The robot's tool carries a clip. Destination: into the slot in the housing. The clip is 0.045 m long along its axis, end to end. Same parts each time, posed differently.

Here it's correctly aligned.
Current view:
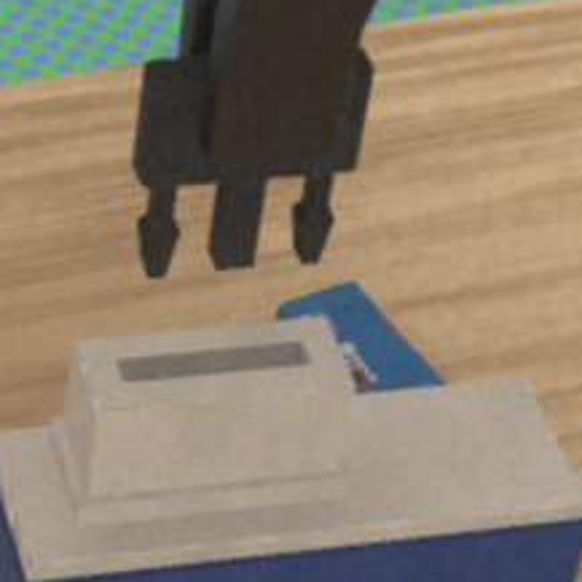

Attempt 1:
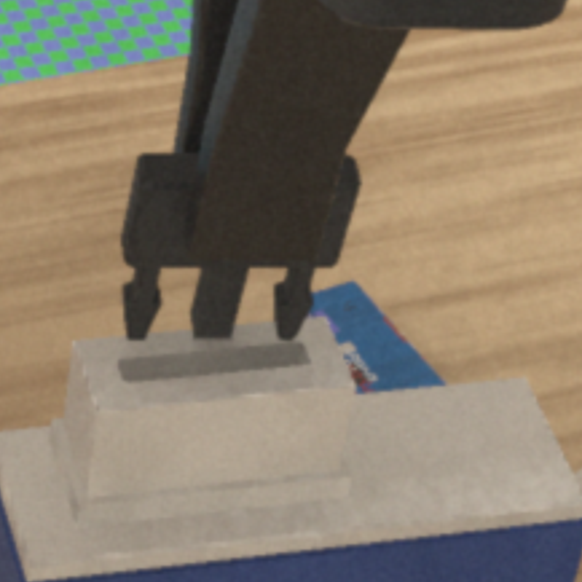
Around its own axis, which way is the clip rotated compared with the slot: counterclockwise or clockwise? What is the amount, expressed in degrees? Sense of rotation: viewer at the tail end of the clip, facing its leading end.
clockwise, 6°

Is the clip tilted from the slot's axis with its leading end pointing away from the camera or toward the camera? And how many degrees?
away, 8°

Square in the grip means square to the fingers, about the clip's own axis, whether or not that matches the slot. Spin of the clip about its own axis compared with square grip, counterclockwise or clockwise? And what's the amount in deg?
0°

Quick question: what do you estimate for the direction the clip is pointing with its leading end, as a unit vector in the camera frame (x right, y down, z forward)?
[-0.13, 0.63, 0.77]

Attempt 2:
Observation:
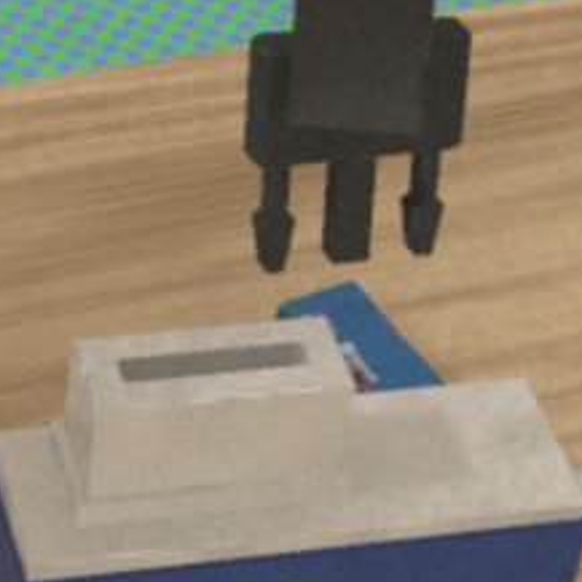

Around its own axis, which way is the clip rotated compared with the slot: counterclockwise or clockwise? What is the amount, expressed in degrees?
counterclockwise, 2°

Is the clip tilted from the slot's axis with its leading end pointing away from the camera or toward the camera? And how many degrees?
toward, 13°

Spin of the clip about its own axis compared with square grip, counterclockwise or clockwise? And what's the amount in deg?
counterclockwise, 25°

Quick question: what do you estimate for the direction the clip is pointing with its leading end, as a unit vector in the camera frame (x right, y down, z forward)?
[-0.02, 0.87, 0.49]

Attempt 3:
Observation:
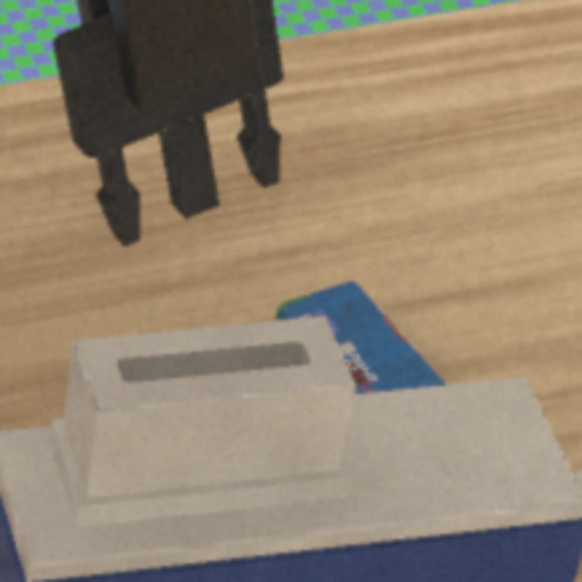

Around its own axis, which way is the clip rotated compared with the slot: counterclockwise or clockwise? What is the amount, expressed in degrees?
counterclockwise, 11°

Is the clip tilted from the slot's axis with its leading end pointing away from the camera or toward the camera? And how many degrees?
toward, 1°

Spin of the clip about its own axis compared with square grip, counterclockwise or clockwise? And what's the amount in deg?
0°

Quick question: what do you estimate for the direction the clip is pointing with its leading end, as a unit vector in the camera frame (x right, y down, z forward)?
[0.16, 0.75, 0.64]
